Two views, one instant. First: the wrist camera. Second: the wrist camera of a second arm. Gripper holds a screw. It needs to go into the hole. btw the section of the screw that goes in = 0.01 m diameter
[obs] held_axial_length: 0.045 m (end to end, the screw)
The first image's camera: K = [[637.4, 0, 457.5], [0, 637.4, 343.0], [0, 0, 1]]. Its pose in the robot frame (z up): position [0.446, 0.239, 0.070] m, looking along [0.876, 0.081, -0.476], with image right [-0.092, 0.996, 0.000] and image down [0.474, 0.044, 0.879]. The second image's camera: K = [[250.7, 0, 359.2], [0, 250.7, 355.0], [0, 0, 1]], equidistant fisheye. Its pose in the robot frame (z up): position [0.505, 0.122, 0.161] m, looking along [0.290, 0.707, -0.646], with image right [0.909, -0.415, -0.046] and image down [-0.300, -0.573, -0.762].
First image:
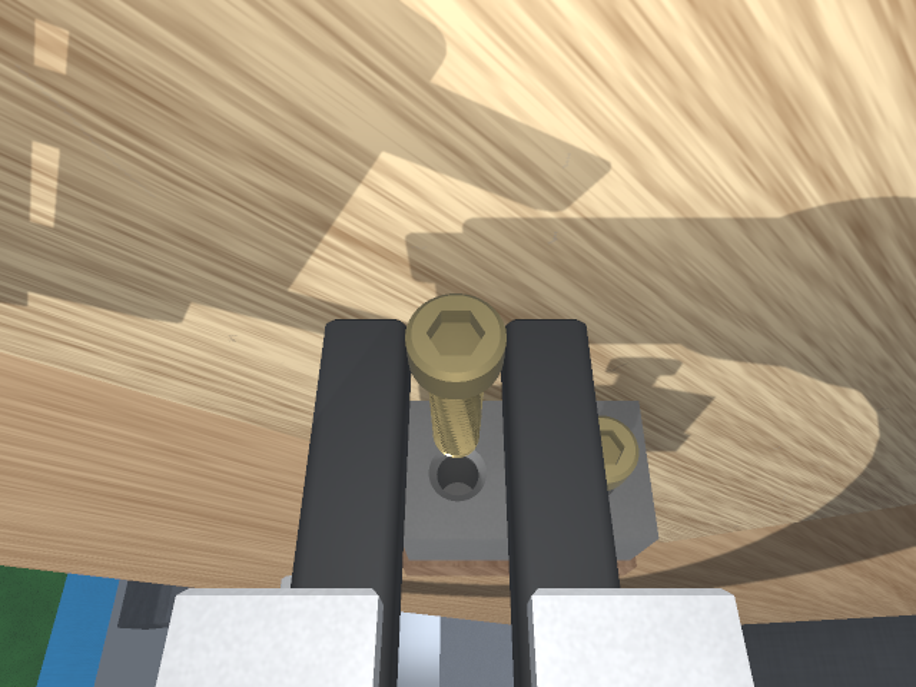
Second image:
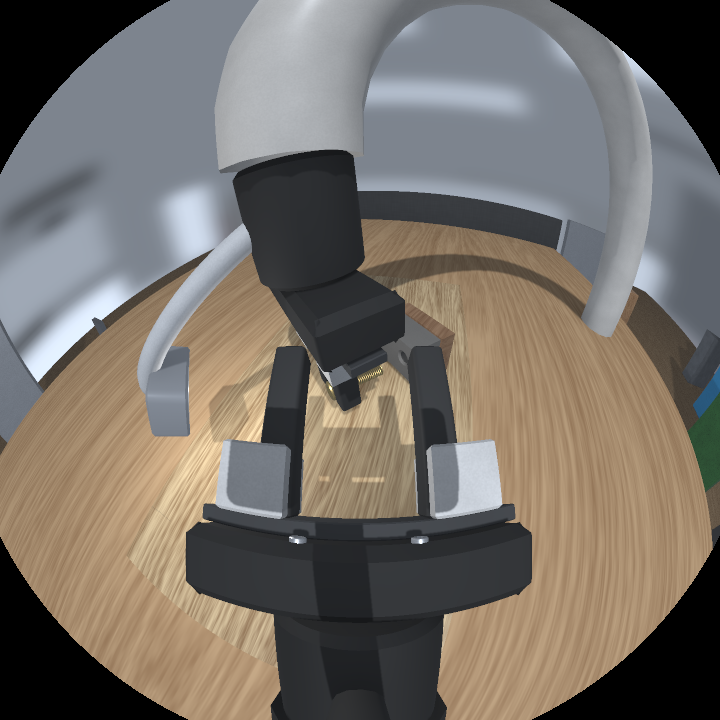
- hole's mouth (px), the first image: (457, 472)
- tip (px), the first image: (456, 436)
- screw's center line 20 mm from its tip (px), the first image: (456, 399)
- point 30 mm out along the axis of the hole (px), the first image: (457, 428)
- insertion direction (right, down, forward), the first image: [0.00, 0.48, 0.88]
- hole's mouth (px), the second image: (402, 357)
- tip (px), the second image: (380, 369)
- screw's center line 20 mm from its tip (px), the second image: (358, 378)
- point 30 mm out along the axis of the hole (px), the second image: (372, 371)
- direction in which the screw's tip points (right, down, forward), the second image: [0.87, -0.35, 0.35]
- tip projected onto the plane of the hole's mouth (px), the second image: (402, 358)
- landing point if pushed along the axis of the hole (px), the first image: (456, 468)
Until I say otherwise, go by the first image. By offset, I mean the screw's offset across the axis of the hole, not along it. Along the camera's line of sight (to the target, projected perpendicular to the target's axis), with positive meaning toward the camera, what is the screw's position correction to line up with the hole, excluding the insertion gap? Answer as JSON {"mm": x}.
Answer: {"mm": 1}
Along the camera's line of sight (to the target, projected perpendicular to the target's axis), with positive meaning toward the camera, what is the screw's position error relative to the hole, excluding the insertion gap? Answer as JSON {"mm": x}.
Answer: {"mm": -1}
